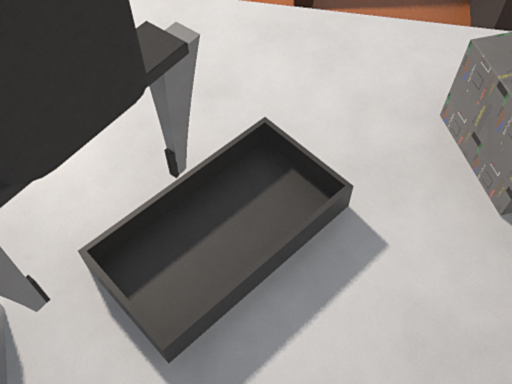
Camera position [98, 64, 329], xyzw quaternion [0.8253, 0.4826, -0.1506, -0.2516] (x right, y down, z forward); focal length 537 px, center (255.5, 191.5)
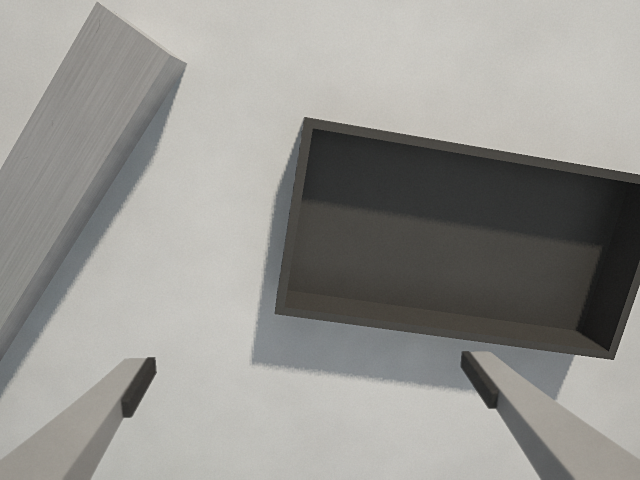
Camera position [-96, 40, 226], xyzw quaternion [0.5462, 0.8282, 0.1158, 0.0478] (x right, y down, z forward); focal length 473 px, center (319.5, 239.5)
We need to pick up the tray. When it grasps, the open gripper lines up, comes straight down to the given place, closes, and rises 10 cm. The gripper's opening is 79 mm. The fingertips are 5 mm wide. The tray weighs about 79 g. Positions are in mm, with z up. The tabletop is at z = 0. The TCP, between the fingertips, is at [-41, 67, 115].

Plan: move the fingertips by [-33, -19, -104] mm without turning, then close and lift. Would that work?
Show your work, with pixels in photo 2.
Open fingertips: [206, 171] and [381, 171]
Their height above the table: 10 mm
Way in: clear.
The fingers overlap it by 15 mm from their tips.
Width at the pads: 4 mm
Once gripped, the pads press on it about 5° from head-on.
Weight: about 79 g
Center of mass: [458, 238], 83 mm horizontally from the middle of where it's gripped
The pads can hold that.
Answer: Yes.

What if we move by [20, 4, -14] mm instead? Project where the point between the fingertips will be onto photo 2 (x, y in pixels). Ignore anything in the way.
[296, 397]

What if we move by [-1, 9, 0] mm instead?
[344, 369]
